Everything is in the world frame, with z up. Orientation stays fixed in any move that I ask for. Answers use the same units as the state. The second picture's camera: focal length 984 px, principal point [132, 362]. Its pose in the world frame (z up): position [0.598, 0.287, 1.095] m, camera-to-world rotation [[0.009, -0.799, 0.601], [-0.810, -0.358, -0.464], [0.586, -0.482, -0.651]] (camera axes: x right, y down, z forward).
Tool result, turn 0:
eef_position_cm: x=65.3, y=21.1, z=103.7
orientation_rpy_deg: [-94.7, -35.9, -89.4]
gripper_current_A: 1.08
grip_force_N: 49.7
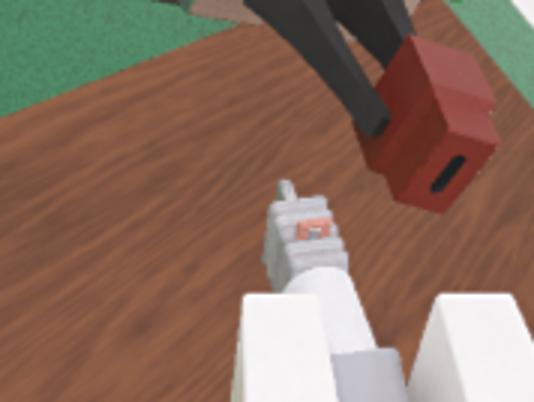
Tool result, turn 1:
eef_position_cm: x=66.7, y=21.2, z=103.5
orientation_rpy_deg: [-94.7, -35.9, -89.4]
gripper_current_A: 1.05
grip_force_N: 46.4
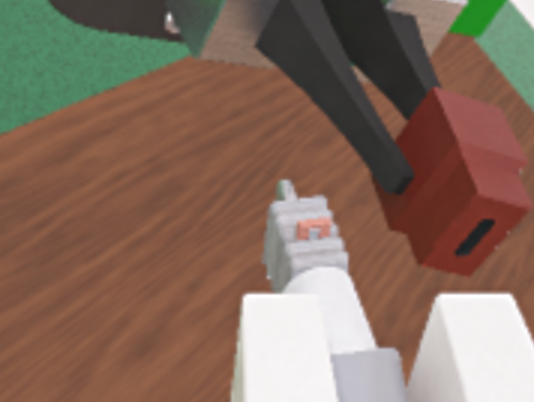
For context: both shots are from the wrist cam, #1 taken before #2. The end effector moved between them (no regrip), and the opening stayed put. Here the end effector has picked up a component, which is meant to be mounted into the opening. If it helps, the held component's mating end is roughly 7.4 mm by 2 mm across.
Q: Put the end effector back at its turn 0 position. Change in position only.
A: x=-1.4, y=-0.1, z=0.2
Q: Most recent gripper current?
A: 1.05 A
